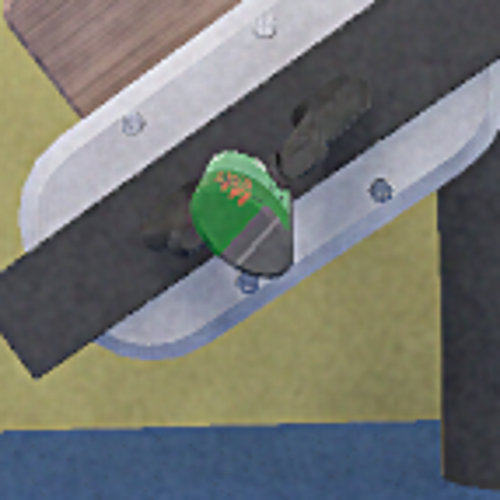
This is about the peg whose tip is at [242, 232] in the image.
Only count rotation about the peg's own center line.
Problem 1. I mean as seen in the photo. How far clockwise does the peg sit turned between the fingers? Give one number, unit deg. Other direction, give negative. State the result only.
-13.2
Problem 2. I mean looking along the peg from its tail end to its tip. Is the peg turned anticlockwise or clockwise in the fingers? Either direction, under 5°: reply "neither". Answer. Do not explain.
Clockwise
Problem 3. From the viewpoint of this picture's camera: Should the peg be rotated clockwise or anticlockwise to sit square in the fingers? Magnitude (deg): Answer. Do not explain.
Clockwise, 13.2°
